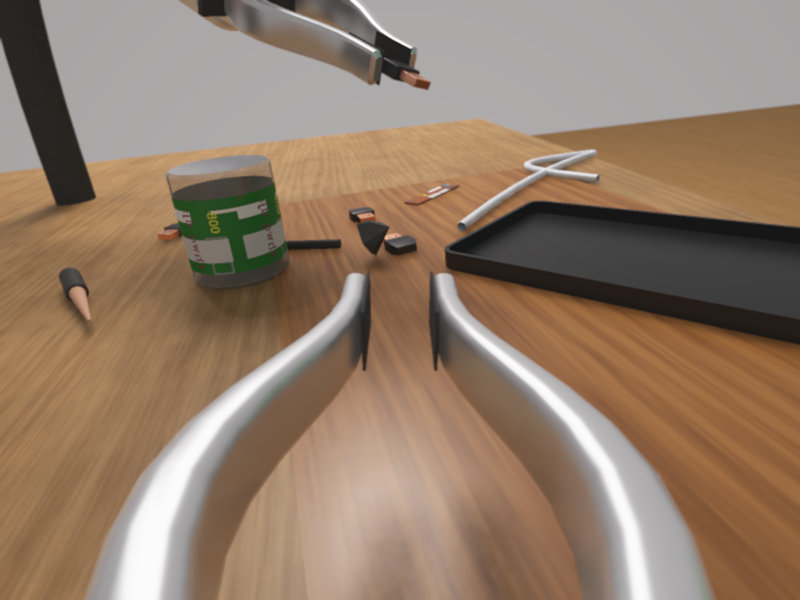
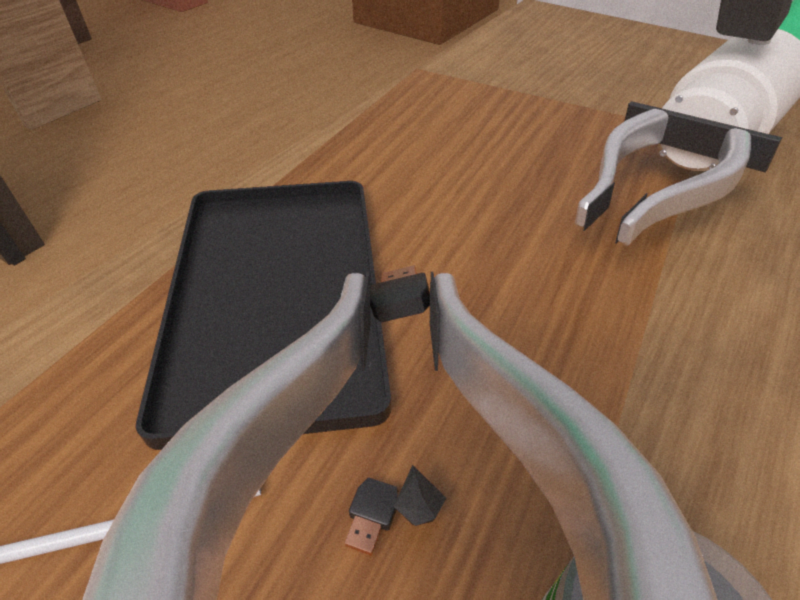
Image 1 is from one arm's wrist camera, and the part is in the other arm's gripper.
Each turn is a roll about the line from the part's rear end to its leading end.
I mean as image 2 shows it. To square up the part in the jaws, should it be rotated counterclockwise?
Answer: No
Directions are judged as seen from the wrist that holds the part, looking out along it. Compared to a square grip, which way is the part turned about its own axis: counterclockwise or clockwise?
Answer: Counterclockwise
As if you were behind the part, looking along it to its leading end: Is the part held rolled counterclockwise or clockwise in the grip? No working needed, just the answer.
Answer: Counterclockwise
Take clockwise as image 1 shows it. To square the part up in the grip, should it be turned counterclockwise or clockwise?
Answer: Counterclockwise
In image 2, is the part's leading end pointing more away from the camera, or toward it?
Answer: Away
